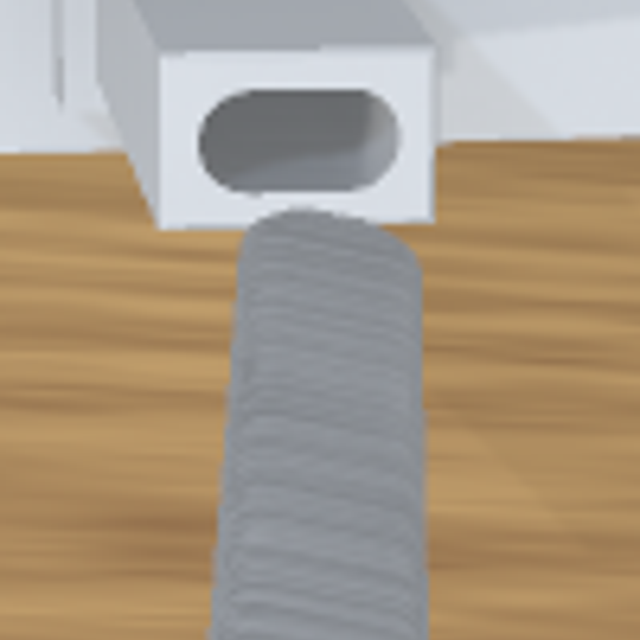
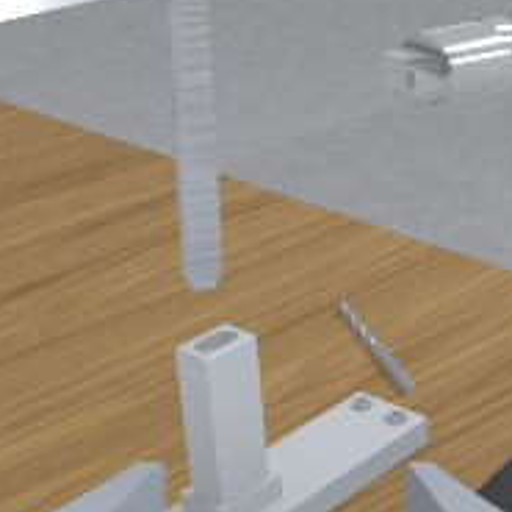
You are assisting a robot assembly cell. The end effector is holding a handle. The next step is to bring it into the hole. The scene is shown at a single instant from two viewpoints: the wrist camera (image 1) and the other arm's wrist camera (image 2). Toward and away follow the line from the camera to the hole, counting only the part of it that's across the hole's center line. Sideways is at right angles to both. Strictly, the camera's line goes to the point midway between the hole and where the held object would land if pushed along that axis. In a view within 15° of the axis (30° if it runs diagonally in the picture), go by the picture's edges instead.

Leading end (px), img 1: x=330, y=235
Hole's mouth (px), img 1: x=299, y=141
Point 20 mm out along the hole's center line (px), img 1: x=354, y=238
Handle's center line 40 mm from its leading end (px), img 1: x=321, y=560
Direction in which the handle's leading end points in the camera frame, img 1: [0.00, -0.39, 0.92]
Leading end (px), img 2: x=203, y=287
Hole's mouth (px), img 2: x=215, y=341
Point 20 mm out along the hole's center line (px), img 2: x=206, y=253
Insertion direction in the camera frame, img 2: [0.06, 0.88, 0.46]
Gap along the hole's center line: 11.8 mm
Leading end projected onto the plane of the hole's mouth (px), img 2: x=209, y=338
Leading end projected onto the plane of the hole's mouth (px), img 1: x=299, y=178
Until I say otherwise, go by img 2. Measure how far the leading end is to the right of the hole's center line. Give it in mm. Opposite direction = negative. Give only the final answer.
-1.3
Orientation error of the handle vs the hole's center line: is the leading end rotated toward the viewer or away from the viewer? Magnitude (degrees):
Toward, 10 deg
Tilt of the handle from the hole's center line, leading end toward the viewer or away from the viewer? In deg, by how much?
Toward, 10 deg
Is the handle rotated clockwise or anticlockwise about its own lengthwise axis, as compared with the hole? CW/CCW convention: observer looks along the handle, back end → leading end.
Clockwise
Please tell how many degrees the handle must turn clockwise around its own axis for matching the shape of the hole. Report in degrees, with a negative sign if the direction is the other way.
-12
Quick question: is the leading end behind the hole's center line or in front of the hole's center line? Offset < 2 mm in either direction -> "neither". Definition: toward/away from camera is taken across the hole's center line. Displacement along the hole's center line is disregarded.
neither
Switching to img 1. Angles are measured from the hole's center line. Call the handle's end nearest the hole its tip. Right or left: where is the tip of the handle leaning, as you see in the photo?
right
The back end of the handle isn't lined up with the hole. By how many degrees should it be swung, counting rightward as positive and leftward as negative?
+10°
